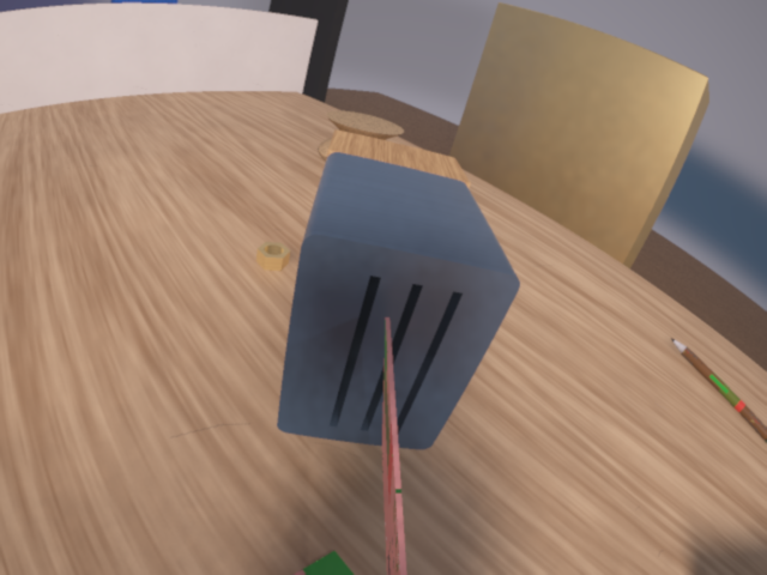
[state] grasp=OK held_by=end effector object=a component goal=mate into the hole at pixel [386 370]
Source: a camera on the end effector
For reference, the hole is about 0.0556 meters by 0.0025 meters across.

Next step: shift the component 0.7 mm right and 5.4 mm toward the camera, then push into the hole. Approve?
No. Twist the component 13 deg clockwise, as seen from its back end. Then make that move, and slide it straight in.
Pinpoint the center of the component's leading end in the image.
(385,394)
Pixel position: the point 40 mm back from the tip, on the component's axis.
(392,540)
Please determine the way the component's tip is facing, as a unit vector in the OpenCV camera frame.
[-0.03, -0.59, 0.80]
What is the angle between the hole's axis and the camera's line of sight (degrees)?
46 deg
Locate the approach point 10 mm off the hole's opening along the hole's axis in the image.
(388,399)
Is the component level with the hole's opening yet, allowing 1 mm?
No
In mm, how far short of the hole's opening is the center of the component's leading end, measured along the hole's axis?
3.7 mm
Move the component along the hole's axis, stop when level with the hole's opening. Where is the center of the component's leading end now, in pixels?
(384,384)
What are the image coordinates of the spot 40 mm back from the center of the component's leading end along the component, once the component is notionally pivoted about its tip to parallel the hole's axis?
(391,538)
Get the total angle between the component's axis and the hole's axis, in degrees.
2 deg
